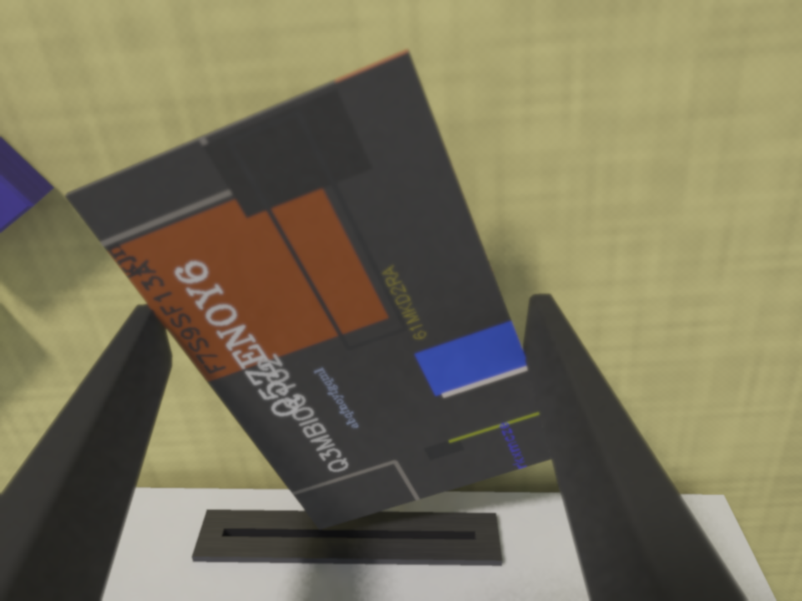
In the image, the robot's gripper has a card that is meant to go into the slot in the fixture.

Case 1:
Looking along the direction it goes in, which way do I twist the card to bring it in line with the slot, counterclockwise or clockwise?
Twist it 4° clockwise.
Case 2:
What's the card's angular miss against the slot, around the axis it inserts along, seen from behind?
4 degrees counterclockwise
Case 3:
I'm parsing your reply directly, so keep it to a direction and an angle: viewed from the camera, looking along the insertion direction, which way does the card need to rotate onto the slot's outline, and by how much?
clockwise 4°
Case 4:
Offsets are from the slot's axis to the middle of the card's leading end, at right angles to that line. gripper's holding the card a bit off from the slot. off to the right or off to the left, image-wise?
to the right
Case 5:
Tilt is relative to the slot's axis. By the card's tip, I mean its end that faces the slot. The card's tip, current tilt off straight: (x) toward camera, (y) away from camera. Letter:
y
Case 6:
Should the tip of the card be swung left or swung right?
It should be swung left.
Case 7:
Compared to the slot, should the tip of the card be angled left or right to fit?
Left.
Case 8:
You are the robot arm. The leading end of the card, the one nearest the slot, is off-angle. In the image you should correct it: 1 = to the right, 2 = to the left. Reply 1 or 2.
2
